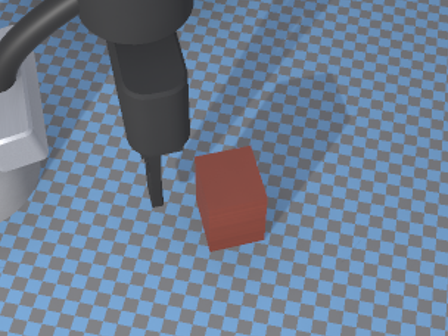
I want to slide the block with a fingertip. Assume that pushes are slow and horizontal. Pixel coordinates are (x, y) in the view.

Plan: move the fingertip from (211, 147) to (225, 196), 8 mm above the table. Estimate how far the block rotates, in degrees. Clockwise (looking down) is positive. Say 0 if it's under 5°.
0
